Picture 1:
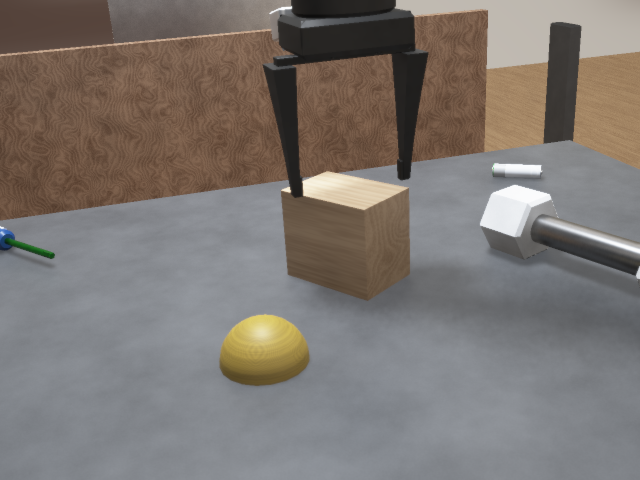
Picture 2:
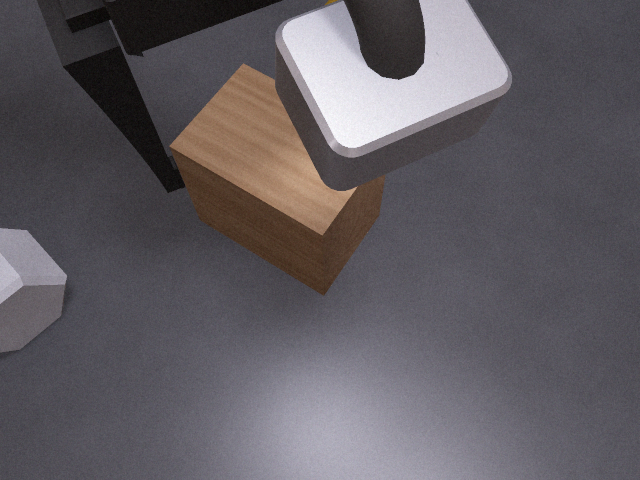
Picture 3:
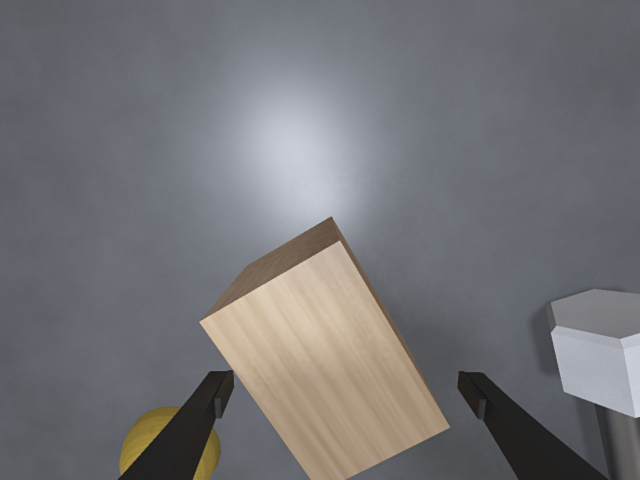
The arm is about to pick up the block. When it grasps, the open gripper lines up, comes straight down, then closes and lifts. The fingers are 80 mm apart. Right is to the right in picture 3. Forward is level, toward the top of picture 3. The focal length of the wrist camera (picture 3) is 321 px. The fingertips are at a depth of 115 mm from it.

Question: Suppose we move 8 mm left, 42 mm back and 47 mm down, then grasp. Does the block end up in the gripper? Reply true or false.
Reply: false

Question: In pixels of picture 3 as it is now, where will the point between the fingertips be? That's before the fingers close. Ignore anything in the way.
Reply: (322, 395)

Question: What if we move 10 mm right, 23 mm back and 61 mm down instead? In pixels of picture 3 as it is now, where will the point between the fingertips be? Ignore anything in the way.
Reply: (354, 349)

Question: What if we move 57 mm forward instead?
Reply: (348, 219)
